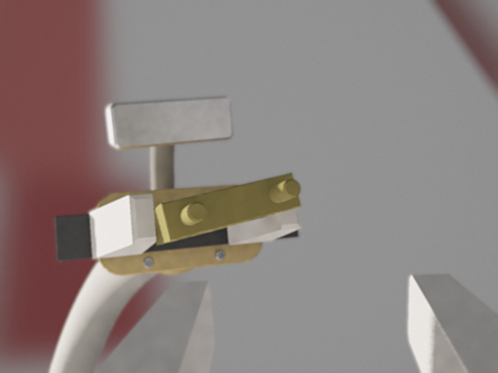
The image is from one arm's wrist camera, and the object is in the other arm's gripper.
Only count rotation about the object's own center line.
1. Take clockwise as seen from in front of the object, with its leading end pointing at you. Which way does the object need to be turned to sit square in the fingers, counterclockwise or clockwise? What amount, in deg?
9° clockwise
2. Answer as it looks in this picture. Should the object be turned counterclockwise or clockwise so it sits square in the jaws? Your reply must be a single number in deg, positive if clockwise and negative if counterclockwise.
9
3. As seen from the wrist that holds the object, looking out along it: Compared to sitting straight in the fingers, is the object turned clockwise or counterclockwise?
Clockwise
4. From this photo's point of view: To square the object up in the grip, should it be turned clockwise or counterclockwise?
Clockwise
